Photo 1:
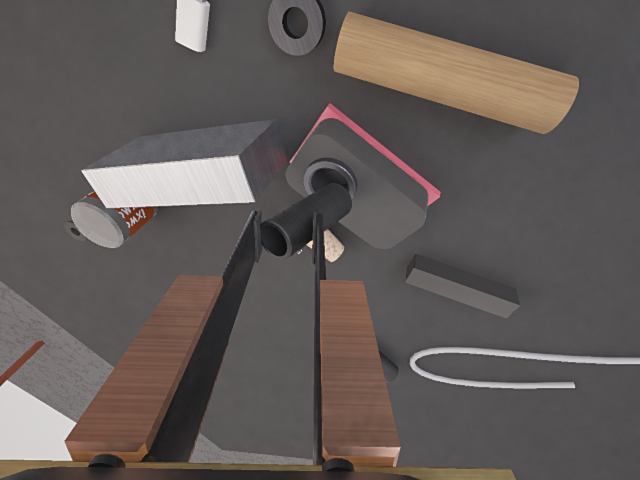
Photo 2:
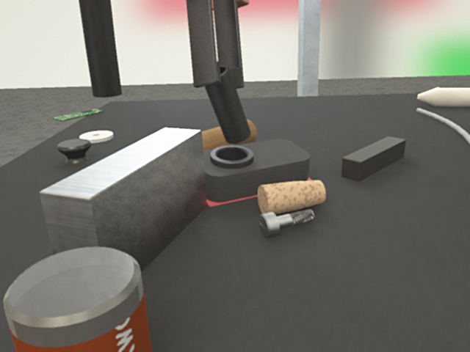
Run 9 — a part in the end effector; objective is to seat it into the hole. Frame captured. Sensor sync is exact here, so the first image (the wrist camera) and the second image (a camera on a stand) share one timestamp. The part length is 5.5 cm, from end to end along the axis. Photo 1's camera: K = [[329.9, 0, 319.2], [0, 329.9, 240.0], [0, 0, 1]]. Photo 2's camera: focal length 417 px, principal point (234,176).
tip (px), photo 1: (336,200)
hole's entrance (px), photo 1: (328,186)
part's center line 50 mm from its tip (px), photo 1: (280,237)
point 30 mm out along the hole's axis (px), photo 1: (312,216)
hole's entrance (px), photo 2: (231,153)
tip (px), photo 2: (238,135)
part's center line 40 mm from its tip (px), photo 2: (221,90)
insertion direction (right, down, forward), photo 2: [-0.01, 0.89, 0.46]
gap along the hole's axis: 11.9 mm
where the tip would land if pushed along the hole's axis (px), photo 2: (238,149)
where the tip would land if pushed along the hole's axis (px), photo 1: (342,188)
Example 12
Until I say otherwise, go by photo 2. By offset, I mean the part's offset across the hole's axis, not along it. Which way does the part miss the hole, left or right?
right
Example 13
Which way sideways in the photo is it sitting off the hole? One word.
right
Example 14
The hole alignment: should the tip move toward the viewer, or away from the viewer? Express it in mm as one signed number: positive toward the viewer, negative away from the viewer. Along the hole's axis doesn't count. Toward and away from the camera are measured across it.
7.3
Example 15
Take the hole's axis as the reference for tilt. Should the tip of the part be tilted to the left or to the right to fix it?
The tip should be tilted to the left.
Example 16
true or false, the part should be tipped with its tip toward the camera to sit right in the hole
true
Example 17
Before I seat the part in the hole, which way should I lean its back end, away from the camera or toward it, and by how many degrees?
Away from the camera, by 9 degrees.
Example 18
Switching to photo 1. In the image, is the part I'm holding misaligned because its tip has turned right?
Yes
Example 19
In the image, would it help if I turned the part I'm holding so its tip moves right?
No
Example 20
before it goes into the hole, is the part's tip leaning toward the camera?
no
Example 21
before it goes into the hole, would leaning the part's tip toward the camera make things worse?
no
